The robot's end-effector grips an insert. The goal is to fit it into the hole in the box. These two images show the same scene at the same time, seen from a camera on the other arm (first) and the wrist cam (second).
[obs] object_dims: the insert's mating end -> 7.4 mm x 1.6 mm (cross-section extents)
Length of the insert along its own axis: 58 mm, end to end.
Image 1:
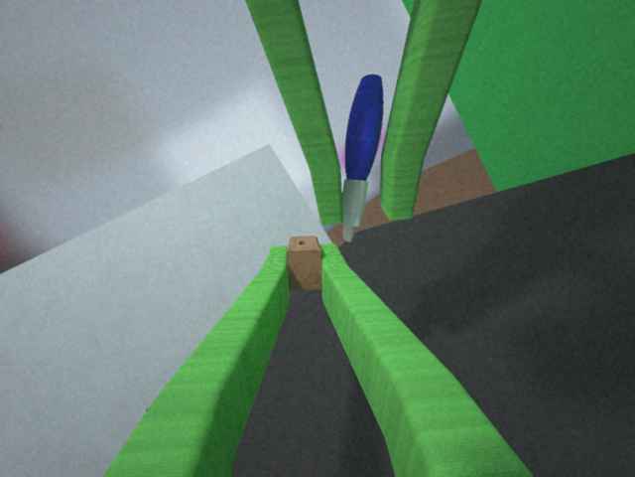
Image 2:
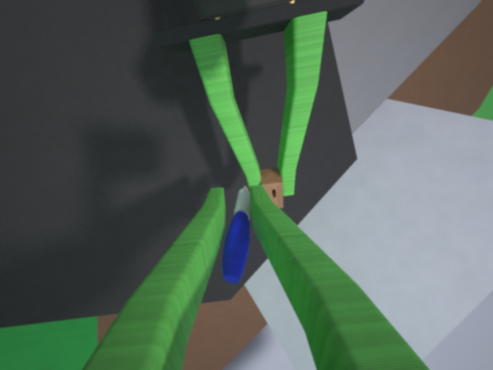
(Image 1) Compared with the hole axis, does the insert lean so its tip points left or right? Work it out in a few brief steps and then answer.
Tip at x=347, y=240
50 mm back along its center line: x=367, y=103
If it were straight, that would be at x=346, y=101
The difference has a component of 21.6 px right
At about 2.85 px/mm, that's 21.6 / 2.85 = 7.6 mm
Its rear end leans asin(7.6 / 50) = 9° that way, so its tip points left
Answer: Left
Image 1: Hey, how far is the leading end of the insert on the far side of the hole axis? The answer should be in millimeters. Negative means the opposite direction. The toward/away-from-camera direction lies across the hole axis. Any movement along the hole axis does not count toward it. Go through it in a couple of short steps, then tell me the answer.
Image 1: tip at x=347, y=240, hole at x=301, y=242
Image 2: tip at x=246, y=188, hole at x=274, y=193
Let g be the gap along the axis, d the offset away from image 1's camera, and s the offset to the right in image 1
s ≈ 18.6 mm
In image 1 it looks 0.1 mm out along the axis: 0.98 g + 0.21 d - 0.02 s = 0.1
In image 2 it looks -7.1 mm out along the axis: 0.69 g + 0.71 d - 0.13 s = -7.1
Solving: g = 2.4 mm, d = -8.9 mm
Answer: -8.9
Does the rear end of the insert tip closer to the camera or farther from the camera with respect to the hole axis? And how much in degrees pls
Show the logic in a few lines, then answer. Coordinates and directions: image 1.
If it were straight, the insert would be seen about 78° from end-on
It's seen about 80° from end-on
Its rear end leans 80 - 78 = 2° farther from the camera, so its tip points closer to the camera
Answer: Farther, 2°
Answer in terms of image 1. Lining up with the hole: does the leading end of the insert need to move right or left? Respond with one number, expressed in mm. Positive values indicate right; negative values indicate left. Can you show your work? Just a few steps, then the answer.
Tip at x=347, y=240, hole at x=301, y=242
Gap along the axis ≈ 2.4 mm
Pushed straight in, it lands at x=347, y=246
Its miss has a component of 45.0 px right
Scale that way ≈ 2.42 px/mm
Offset = 45.0 / 2.42 = 18.6 mm
Answer: -18.6
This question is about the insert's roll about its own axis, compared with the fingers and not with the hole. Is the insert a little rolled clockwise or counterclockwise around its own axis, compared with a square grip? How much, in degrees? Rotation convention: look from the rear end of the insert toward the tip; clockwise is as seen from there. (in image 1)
Counterclockwise, 24°
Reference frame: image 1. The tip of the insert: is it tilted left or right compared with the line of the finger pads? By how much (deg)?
Left, 12°
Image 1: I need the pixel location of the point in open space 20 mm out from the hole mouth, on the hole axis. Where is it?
x=300, y=196
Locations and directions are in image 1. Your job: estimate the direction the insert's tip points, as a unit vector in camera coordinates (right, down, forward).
[-0.12, 0.98, 0.18]
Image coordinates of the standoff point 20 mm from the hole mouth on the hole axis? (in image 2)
x=278, y=216
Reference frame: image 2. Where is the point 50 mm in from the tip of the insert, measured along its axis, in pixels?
x=233, y=262
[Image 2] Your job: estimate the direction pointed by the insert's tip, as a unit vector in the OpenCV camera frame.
[0.13, -0.67, 0.74]
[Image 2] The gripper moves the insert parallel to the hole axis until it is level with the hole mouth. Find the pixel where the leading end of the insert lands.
x=246, y=185
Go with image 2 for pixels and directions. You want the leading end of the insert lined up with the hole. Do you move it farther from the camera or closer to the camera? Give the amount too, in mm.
Farther, 10.5 mm
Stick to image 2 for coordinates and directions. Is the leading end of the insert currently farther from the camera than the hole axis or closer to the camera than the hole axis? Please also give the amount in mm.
Closer, 10.5 mm
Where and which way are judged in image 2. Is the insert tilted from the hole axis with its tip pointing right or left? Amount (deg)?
Right, 9°
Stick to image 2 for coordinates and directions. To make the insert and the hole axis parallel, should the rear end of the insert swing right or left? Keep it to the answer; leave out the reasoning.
Right
